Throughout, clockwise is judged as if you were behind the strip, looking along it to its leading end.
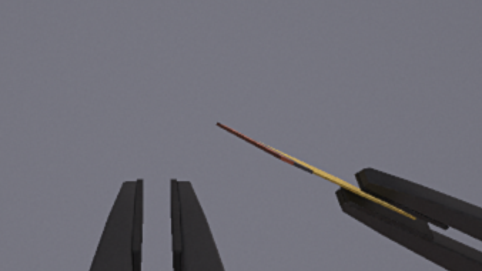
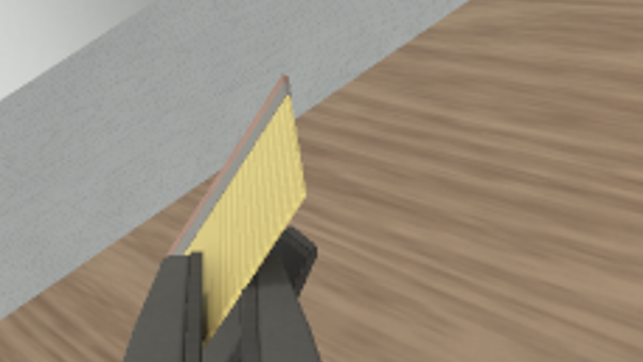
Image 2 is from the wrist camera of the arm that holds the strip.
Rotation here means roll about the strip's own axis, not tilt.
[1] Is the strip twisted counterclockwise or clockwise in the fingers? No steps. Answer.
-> Clockwise
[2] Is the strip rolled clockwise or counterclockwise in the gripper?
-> Clockwise
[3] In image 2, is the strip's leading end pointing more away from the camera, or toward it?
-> Away
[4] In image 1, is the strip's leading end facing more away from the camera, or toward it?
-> Toward
